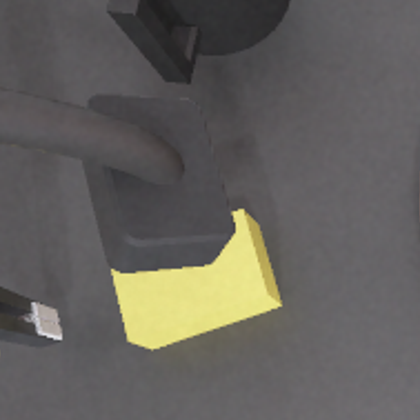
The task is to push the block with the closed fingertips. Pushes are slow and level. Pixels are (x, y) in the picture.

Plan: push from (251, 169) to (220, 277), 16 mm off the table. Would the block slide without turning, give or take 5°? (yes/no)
no
